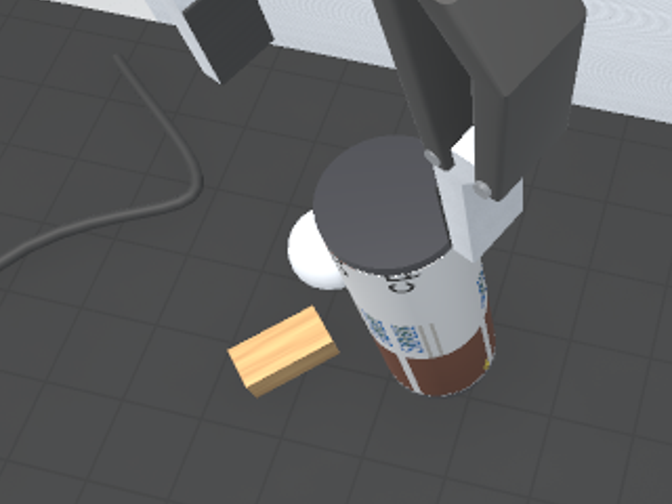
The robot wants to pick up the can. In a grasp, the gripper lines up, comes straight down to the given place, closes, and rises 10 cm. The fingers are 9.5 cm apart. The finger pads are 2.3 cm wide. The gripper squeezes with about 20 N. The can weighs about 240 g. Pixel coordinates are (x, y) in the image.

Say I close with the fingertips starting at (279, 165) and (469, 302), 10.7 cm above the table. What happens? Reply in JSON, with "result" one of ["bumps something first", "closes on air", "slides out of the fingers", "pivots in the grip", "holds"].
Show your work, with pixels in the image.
Way in: clear.
The fingers overlap it by 2.7 cm from their tips.
Width at the pads: 5.5 cm
Once gripped, the pads press on it head-on.
Weight: about 240 g
Center of mass: (420, 286), 0.5 cm horizontally from the middle of where it's gripped
The pads can hold that.
Answer: {"result": "holds"}
